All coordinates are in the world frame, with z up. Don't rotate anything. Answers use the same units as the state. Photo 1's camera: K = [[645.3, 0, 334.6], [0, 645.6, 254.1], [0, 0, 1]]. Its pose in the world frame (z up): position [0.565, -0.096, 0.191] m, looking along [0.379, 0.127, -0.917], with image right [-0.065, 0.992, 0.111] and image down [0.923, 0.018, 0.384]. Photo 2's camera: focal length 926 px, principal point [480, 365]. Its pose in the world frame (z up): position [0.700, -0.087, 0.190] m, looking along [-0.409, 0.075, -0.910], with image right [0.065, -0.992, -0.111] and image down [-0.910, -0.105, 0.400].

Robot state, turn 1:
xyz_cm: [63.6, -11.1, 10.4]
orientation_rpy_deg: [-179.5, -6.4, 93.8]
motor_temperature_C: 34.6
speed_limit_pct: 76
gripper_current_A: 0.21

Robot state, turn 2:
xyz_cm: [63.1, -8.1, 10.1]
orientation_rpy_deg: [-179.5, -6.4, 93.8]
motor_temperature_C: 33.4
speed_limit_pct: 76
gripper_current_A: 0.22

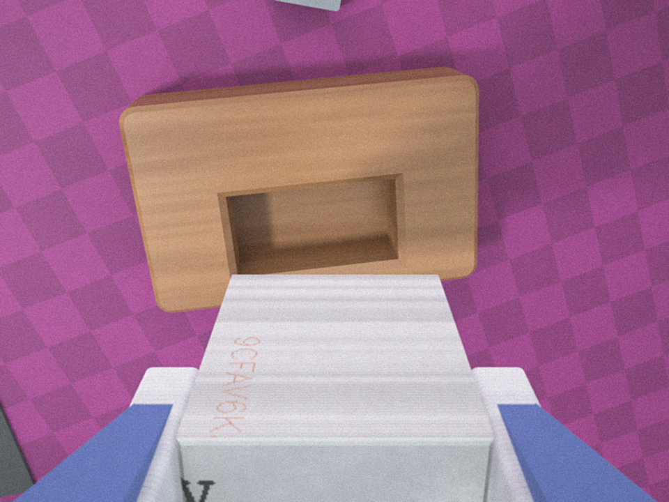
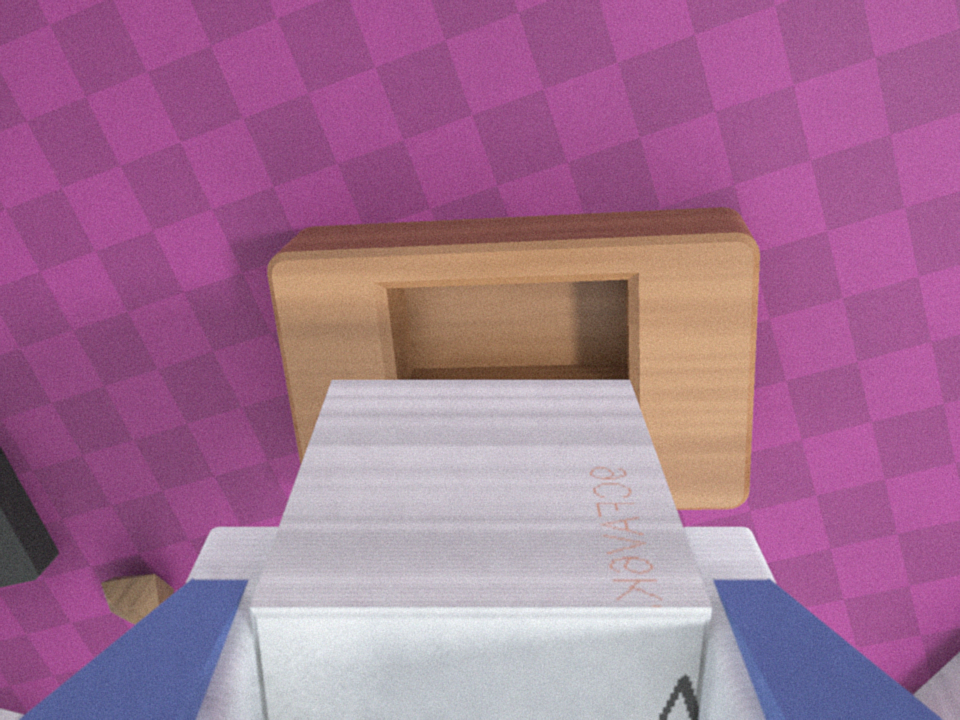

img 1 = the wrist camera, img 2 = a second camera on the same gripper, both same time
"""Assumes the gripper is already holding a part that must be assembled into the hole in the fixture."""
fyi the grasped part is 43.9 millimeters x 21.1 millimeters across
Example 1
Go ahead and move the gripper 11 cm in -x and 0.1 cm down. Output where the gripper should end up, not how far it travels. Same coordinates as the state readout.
[52.1, -8.1, 10.0]

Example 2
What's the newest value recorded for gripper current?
0.22 A
